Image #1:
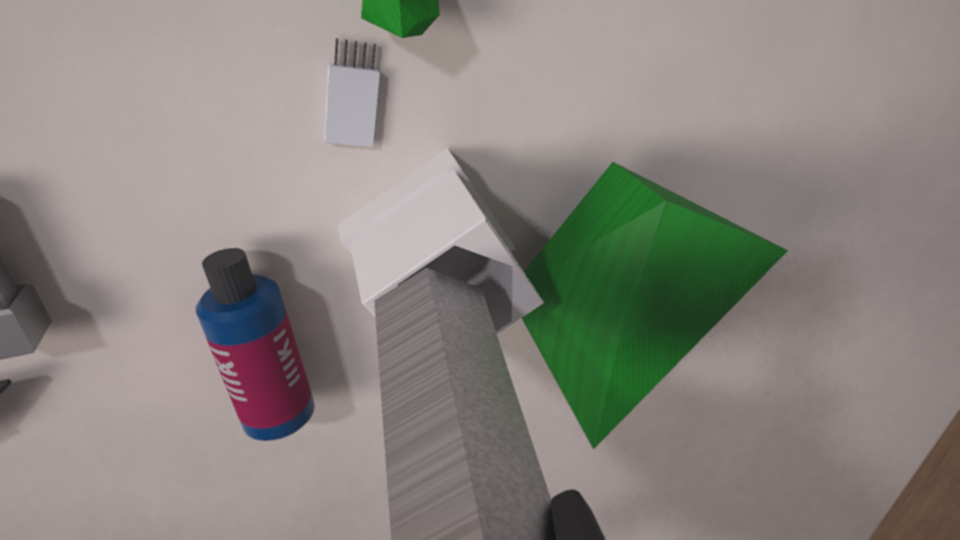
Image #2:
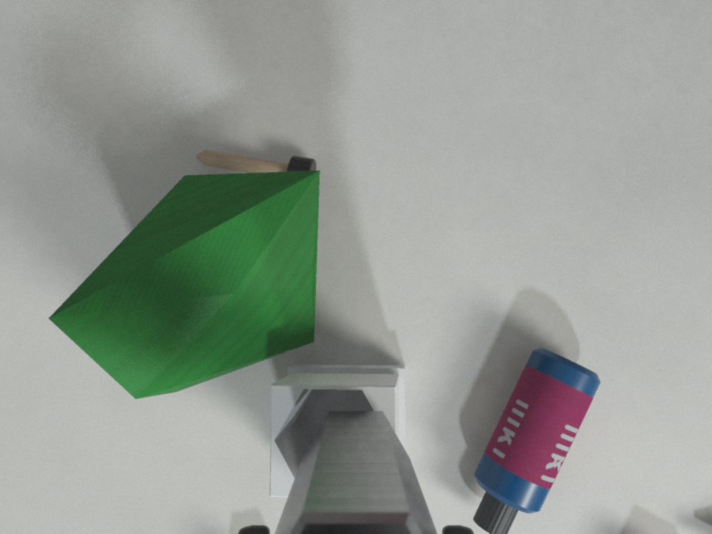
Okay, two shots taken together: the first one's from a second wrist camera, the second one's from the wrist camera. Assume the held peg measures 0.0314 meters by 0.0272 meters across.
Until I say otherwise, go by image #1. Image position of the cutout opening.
(457, 303)
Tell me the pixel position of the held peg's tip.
(429, 315)
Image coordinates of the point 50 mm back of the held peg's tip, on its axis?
(459, 470)
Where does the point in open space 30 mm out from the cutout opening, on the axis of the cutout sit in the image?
(488, 374)
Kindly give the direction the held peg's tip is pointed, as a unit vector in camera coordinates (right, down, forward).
[-0.18, -0.54, 0.82]
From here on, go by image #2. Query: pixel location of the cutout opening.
(332, 441)
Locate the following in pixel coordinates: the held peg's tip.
(355, 457)
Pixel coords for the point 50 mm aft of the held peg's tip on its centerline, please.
(355, 517)
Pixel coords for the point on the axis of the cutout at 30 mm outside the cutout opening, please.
(316, 467)
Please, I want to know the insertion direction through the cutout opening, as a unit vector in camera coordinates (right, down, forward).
[0.09, 0.08, 0.99]
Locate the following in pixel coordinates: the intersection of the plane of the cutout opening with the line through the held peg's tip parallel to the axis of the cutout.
(356, 455)
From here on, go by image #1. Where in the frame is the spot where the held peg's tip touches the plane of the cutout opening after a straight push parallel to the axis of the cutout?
(427, 309)
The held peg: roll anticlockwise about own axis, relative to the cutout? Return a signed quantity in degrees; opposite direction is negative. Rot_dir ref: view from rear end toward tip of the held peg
0
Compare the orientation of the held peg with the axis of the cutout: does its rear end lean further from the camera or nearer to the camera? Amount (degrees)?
Further, 1°
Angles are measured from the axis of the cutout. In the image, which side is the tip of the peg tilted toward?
Right
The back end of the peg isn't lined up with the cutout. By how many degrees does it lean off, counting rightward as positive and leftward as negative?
-5°
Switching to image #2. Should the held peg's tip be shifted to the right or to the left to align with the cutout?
Left
